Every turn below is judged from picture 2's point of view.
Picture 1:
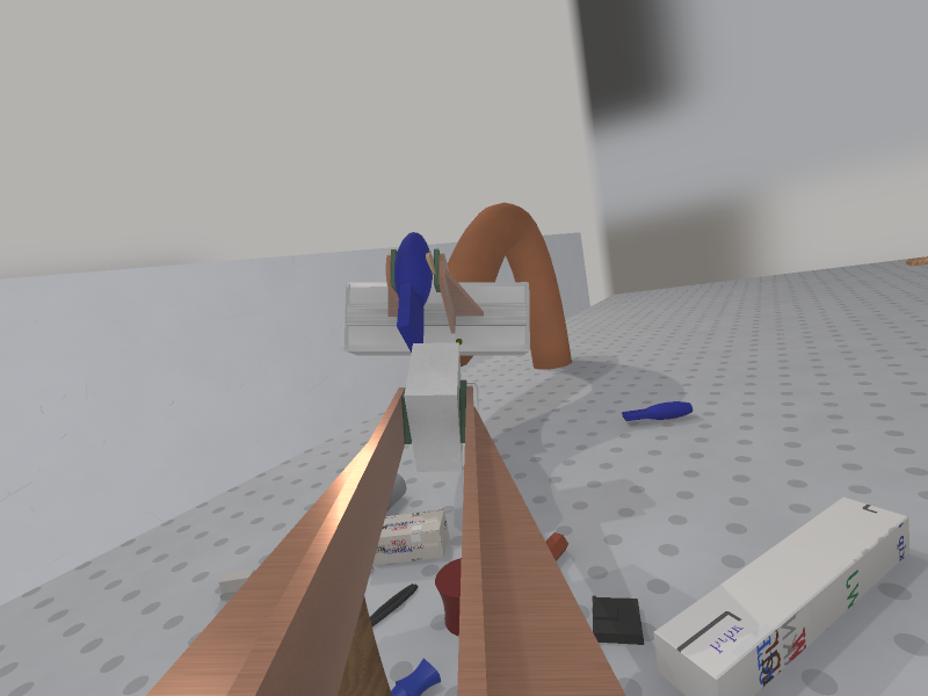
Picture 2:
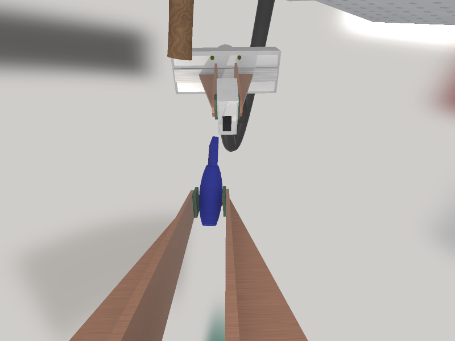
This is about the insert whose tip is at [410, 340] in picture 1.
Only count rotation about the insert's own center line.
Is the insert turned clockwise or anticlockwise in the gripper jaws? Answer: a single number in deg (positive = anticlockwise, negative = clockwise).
-15
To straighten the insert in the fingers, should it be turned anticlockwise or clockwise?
anticlockwise
